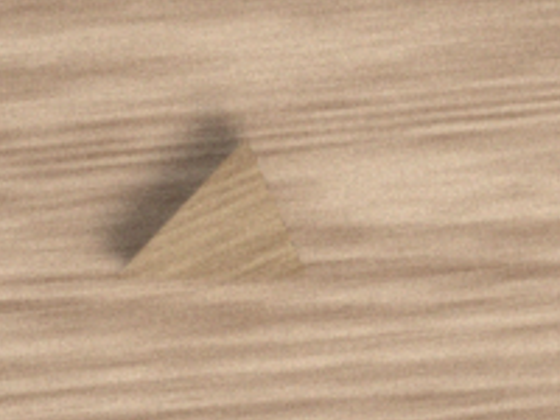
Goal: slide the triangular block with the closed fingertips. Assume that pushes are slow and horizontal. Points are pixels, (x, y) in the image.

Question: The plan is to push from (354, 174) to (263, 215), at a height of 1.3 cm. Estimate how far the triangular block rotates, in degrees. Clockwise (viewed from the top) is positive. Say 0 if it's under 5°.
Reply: 0
